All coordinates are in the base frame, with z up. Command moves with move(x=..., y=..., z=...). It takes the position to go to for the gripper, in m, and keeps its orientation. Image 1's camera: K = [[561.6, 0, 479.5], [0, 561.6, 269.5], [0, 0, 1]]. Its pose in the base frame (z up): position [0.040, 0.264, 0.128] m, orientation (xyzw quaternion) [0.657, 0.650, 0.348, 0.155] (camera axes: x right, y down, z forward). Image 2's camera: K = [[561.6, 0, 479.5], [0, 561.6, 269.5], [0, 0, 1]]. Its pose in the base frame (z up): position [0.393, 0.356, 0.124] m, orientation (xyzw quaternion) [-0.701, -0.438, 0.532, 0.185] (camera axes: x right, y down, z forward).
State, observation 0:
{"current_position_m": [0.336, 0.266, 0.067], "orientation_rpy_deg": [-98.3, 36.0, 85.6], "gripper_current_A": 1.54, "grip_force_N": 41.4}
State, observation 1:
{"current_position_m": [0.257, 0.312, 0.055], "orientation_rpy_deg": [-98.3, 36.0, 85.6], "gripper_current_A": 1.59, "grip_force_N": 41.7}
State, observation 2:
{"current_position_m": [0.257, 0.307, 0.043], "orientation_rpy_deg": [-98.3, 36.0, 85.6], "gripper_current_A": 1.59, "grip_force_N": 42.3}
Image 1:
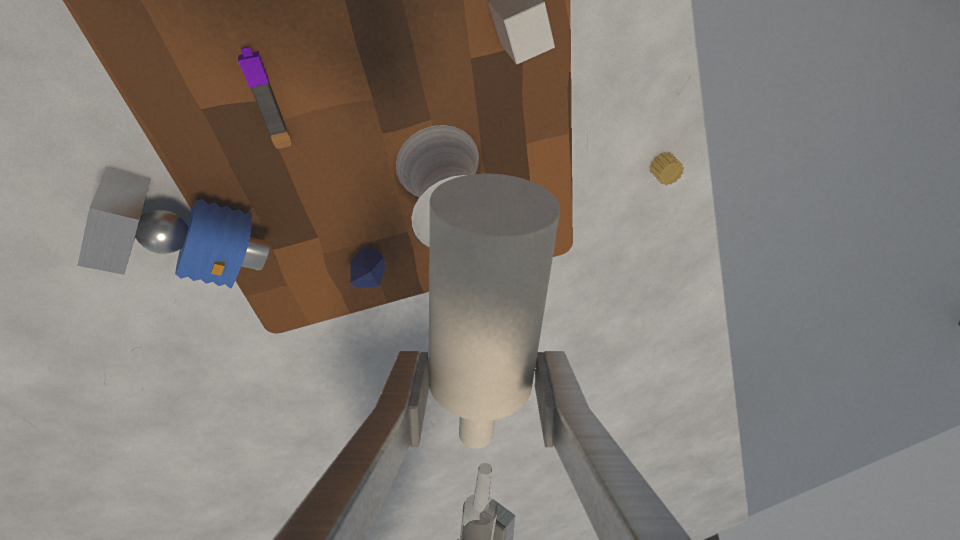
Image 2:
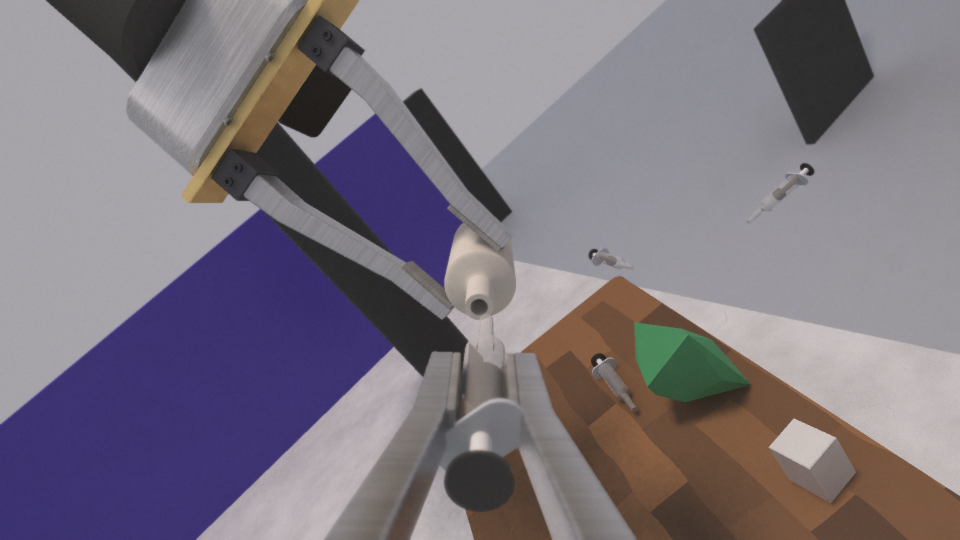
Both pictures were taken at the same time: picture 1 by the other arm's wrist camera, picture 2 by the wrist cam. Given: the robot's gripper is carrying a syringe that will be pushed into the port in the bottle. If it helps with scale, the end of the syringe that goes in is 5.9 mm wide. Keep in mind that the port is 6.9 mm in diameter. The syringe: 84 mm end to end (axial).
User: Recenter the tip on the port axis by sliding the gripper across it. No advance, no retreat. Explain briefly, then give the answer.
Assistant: Now at [0.257, 0.307, 0.043]
Move by [0.000, -0.004, -0.001]
x: 0.257 + 0.000 = 0.257
y: 0.307 - 0.004 = 0.303
z: 0.043 - 0.001 = 0.042
Final answer: move(x=0.257, y=0.303, z=0.042)

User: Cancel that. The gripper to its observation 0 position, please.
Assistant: move(x=0.336, y=0.266, z=0.067)
